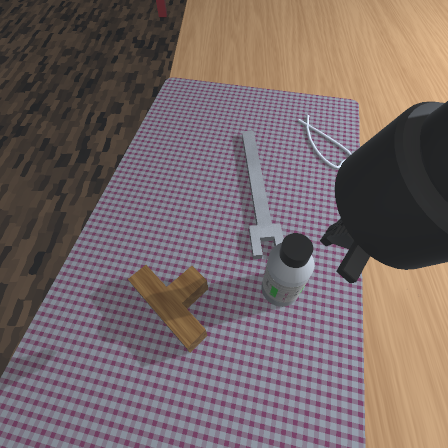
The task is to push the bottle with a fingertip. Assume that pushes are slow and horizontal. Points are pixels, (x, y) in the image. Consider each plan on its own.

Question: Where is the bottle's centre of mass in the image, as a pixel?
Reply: (286, 272)

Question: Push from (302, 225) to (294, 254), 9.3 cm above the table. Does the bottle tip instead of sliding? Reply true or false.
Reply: true

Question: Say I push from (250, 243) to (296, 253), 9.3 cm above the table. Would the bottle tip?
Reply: Yes
